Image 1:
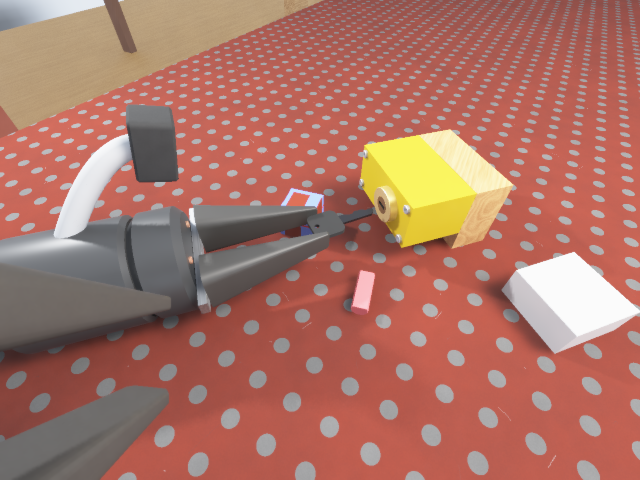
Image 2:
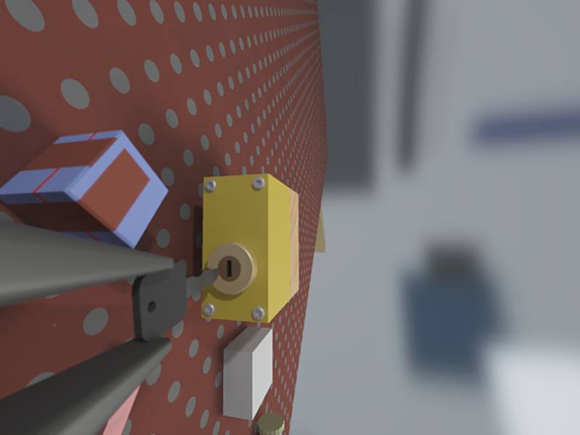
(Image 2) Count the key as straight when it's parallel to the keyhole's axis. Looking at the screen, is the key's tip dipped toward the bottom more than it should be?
No
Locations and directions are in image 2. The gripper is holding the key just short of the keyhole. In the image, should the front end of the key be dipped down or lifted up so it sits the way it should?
down
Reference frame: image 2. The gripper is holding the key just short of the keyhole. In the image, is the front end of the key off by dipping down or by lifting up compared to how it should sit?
up
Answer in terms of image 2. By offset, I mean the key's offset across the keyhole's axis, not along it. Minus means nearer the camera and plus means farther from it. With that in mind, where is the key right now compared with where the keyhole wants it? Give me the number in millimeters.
+3.1 mm
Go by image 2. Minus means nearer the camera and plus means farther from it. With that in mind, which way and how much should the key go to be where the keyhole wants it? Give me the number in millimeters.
-3.1 mm
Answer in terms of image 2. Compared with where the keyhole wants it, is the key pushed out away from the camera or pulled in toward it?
Pushed out
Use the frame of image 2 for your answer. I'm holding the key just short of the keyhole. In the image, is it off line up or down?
up
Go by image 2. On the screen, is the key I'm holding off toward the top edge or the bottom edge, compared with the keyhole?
top
